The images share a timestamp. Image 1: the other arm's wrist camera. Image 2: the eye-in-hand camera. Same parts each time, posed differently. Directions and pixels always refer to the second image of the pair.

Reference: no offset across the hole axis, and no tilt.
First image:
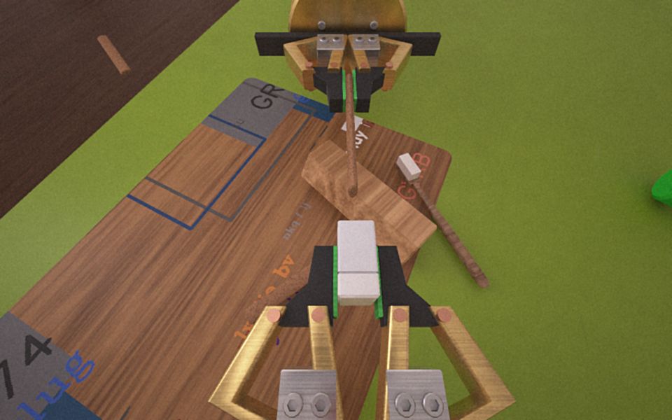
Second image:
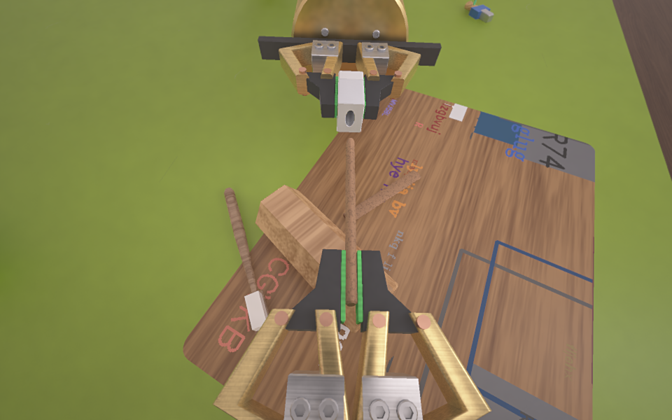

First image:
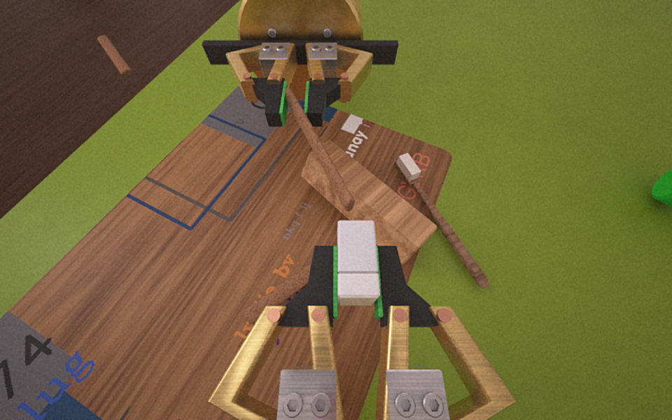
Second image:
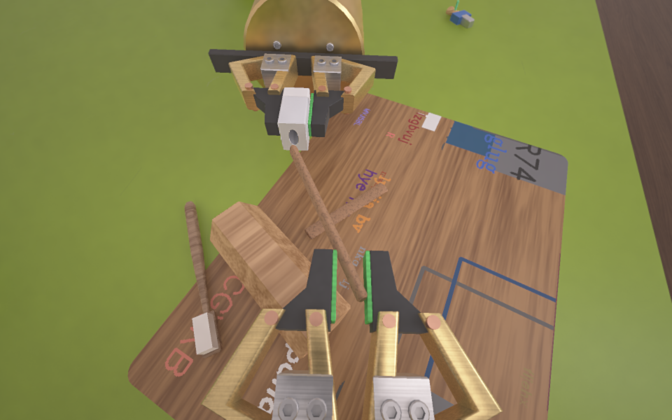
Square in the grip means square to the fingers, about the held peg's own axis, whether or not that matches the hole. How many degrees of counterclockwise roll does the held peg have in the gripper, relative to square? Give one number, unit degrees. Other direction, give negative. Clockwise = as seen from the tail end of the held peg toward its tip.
+5

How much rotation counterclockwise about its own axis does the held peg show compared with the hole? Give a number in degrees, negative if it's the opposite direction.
+5

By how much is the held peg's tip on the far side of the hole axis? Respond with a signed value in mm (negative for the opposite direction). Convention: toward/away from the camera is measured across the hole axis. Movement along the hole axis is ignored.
-1.8
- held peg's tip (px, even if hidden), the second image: x=293, y=151
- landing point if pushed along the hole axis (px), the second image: x=295, y=135
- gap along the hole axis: 10.8 mm

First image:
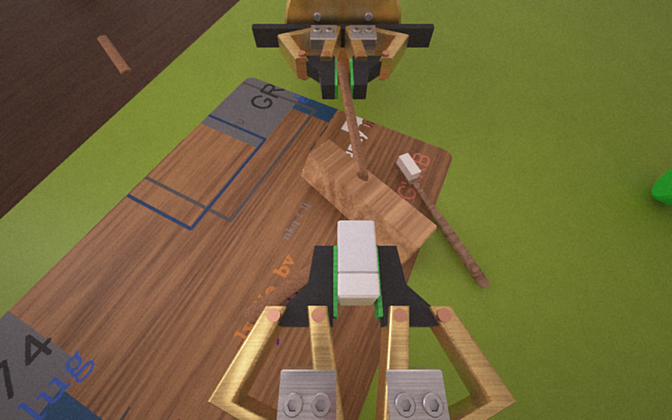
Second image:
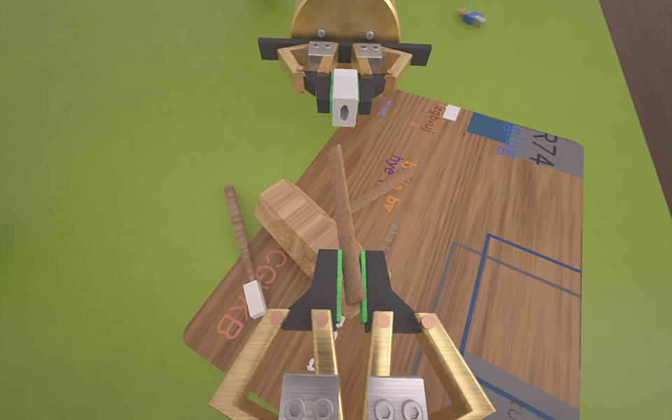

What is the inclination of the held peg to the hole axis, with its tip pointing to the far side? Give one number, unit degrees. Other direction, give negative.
+3

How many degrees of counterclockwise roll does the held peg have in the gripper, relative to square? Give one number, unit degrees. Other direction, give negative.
-29

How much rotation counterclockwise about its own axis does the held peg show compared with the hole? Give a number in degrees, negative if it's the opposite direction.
-29

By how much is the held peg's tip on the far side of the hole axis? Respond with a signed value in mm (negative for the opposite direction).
+1.0
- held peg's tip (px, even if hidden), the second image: x=334, y=150
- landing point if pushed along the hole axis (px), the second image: x=335, y=114
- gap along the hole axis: 28.3 mm

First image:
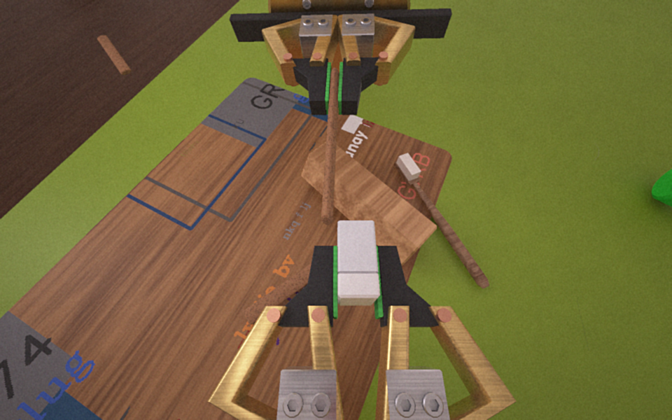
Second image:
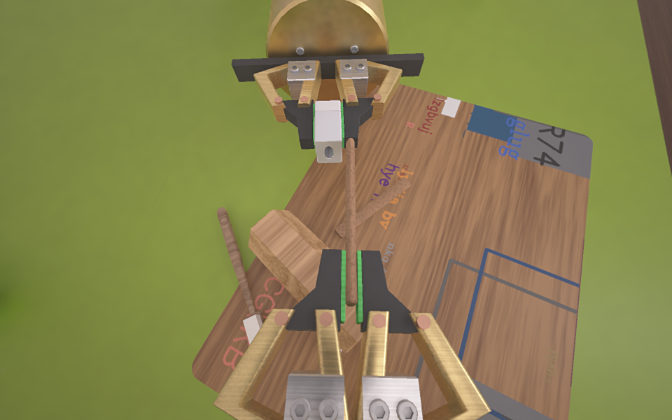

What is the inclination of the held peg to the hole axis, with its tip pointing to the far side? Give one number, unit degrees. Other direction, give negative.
+6

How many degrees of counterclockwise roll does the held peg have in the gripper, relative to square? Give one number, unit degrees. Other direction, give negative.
0

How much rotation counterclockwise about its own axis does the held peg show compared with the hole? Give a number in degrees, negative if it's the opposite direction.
-3

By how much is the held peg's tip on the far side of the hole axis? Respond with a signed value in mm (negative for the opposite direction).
-7.6
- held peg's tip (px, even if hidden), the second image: x=350, y=144
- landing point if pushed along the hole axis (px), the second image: x=350, y=143
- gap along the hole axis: 0.6 mm

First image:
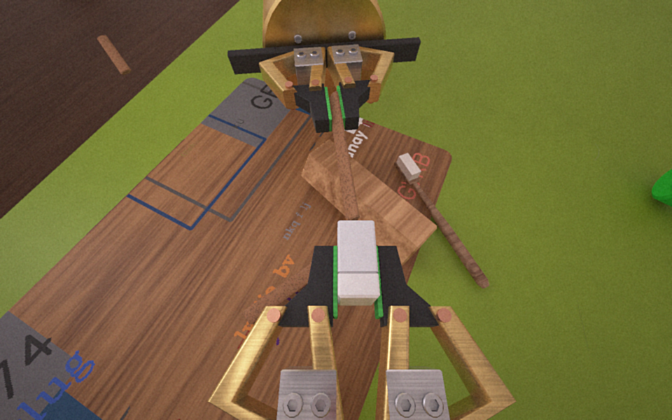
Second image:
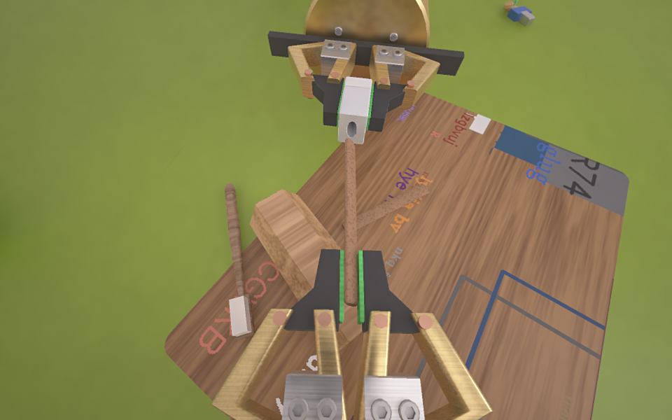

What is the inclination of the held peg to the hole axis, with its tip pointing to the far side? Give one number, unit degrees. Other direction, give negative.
+2

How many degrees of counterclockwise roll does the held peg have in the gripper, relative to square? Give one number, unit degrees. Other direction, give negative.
+21

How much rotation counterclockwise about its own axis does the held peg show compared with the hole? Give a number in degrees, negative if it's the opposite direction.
+21

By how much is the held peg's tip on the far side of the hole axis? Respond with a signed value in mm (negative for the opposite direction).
+3.8
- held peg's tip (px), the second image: x=350, y=144
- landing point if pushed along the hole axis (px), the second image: x=351, y=135
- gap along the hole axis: 6.2 mm

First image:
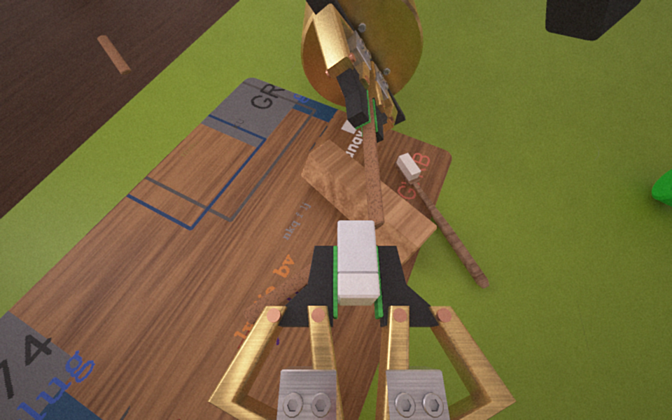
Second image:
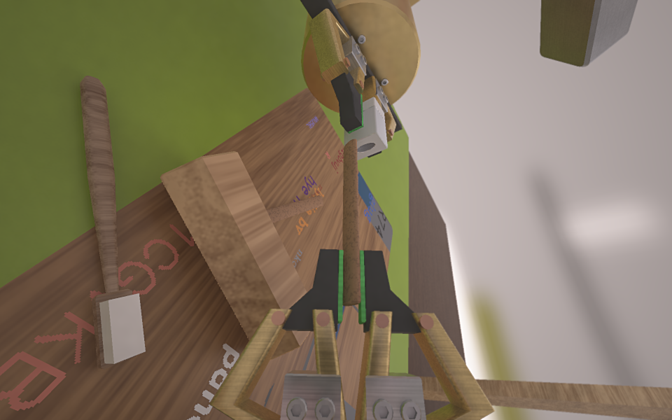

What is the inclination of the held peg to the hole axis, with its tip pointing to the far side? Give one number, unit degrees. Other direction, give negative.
0

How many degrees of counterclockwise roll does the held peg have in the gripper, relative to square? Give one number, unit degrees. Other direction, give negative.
-30

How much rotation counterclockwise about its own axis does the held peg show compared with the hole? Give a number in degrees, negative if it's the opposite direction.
+25

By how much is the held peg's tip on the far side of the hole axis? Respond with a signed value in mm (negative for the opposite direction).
-7.1
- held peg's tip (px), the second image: x=350, y=144
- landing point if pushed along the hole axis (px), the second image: x=350, y=139
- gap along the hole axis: 3.5 mm
